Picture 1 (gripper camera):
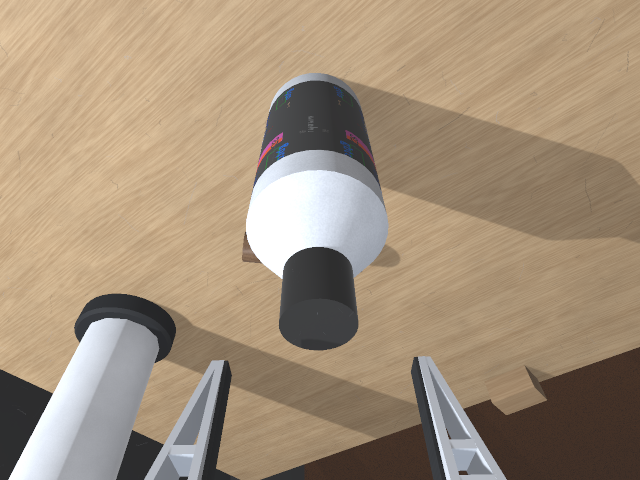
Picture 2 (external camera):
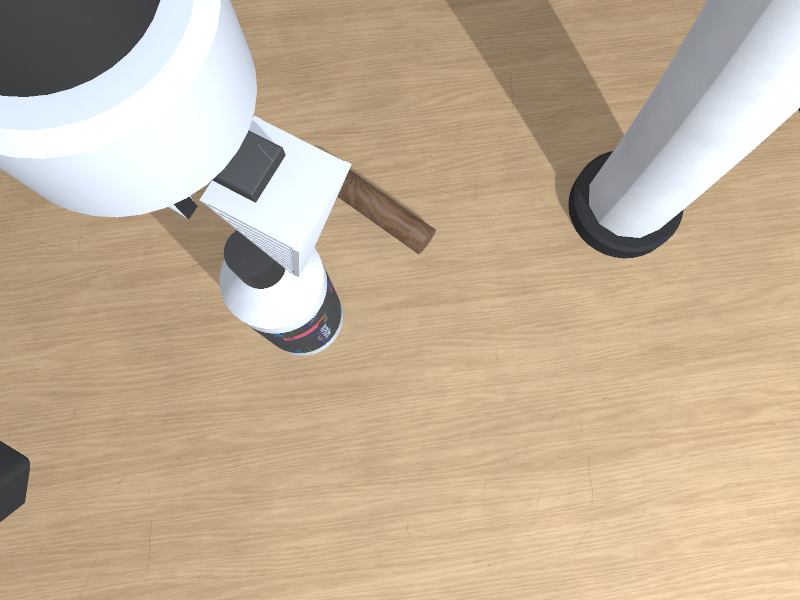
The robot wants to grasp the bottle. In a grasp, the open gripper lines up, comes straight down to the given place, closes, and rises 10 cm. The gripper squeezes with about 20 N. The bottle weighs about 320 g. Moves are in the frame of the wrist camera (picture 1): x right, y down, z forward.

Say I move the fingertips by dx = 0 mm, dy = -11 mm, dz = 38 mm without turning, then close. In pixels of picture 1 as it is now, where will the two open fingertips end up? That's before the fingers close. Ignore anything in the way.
(250, 312) and (391, 310)

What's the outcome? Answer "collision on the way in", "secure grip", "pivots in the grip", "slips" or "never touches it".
slips
